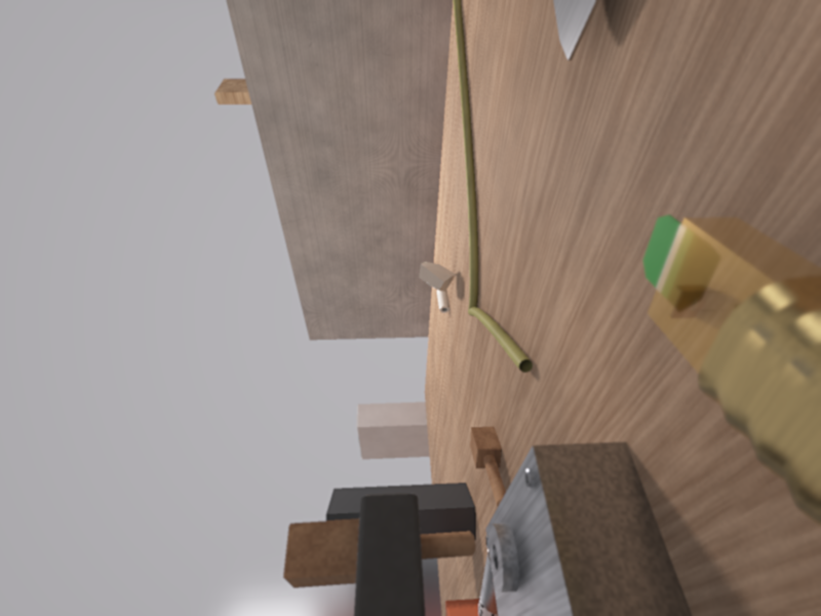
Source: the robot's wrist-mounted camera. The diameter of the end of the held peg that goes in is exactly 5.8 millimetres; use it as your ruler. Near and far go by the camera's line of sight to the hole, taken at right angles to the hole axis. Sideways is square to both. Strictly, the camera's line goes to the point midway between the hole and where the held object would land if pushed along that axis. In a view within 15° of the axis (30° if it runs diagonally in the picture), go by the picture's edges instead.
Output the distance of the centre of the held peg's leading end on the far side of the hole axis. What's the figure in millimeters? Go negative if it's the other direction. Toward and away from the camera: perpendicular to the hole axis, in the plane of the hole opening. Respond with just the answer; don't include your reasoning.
-7.2
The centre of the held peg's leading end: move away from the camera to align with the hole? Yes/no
yes
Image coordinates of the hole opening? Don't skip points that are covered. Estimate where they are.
(495, 556)
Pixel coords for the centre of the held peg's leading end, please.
(474, 543)
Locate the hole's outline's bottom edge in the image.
(496, 570)
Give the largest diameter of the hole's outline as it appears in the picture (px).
26 px
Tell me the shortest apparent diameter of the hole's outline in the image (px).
4 px
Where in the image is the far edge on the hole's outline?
(493, 556)
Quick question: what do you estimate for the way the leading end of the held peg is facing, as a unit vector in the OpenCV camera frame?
[1.00, -0.03, 0.07]
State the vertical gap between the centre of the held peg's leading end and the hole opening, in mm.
6.6 mm
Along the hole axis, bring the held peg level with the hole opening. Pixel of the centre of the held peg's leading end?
(498, 542)
